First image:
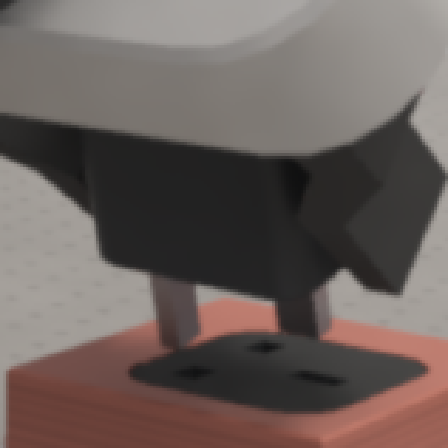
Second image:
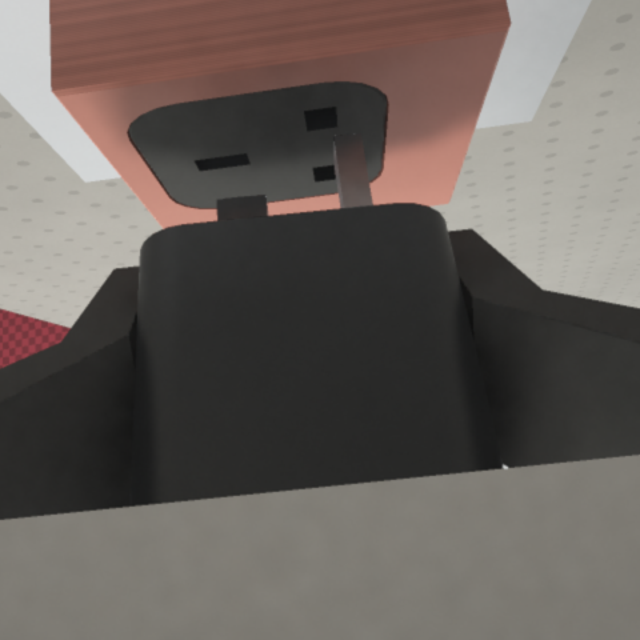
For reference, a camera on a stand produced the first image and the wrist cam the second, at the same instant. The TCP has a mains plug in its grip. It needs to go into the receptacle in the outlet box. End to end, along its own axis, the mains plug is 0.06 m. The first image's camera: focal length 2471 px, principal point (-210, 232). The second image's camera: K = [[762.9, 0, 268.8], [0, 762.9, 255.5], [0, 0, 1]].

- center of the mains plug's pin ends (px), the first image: (266, 322)
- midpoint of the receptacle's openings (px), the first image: (278, 369)
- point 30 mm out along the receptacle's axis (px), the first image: (287, 193)
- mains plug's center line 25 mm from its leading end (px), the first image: (248, 188)
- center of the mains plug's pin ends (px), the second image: (288, 197)
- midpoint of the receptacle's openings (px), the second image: (267, 156)
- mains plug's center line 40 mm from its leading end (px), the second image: (311, 433)
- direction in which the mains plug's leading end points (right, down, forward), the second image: [-0.06, -0.83, 0.55]
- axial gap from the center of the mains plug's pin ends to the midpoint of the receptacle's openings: 8 mm
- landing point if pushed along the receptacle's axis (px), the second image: (283, 154)
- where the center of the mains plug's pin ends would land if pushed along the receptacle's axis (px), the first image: (264, 366)
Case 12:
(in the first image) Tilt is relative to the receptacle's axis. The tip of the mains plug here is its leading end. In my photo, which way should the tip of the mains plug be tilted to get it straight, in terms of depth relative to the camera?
Toward the camera
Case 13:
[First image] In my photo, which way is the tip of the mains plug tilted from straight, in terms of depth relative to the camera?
Away from the camera
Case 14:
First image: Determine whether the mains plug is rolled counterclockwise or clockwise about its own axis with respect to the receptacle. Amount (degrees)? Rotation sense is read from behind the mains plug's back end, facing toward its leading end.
clockwise, 3.0°
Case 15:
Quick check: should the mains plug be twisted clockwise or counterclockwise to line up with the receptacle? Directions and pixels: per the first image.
counterclockwise
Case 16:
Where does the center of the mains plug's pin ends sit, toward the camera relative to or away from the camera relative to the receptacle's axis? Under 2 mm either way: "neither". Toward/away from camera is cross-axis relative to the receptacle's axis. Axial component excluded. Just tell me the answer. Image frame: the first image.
neither
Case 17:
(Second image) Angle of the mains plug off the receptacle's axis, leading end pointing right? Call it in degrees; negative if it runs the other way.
1.0
